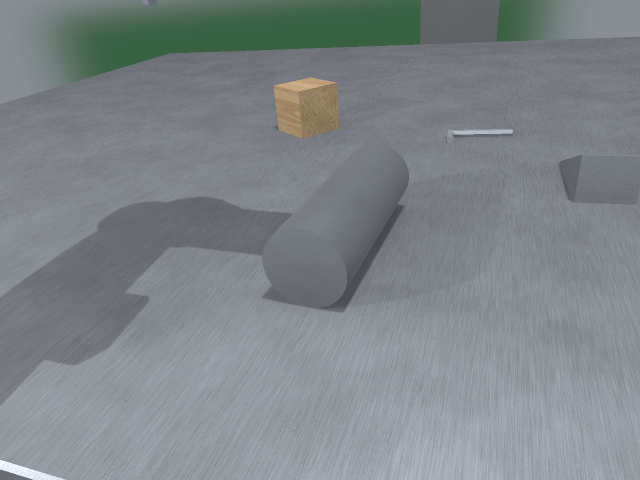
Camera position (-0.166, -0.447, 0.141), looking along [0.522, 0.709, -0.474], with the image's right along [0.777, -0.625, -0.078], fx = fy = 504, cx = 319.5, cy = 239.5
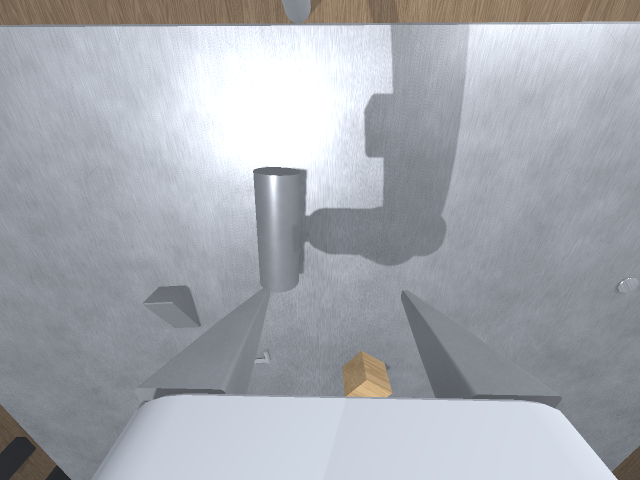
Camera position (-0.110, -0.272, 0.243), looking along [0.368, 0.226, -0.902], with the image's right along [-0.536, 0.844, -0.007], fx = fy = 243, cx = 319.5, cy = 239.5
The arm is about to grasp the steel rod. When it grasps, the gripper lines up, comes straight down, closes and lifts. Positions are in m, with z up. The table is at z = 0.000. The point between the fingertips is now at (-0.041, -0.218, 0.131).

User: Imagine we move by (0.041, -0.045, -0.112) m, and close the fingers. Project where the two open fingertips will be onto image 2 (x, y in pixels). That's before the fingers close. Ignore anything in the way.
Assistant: (232, 230) and (307, 231)

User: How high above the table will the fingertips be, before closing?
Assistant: 0.019 m

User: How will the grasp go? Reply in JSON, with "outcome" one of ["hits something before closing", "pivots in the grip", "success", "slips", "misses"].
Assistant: {"outcome": "success"}

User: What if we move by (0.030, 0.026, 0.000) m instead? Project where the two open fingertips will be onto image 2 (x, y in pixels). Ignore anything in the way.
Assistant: (284, 340) and (401, 343)

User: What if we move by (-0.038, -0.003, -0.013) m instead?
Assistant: (301, 227) and (435, 230)
